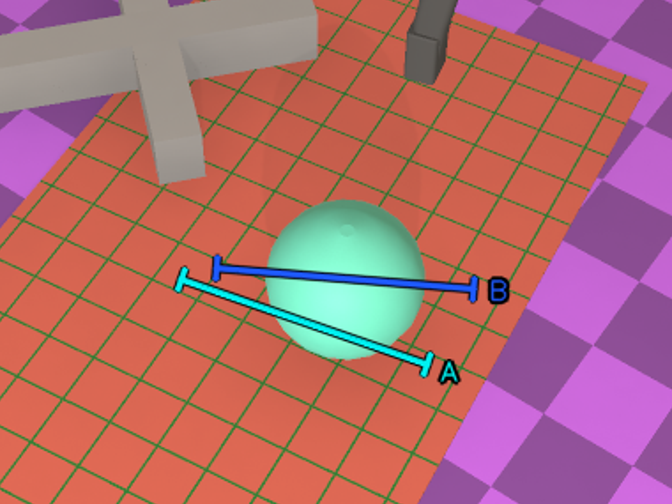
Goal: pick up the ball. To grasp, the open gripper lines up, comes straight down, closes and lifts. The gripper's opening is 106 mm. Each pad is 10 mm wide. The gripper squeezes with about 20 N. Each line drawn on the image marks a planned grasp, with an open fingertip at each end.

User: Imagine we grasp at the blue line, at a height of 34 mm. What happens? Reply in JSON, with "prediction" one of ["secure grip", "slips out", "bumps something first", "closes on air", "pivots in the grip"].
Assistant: {"prediction": "secure grip"}
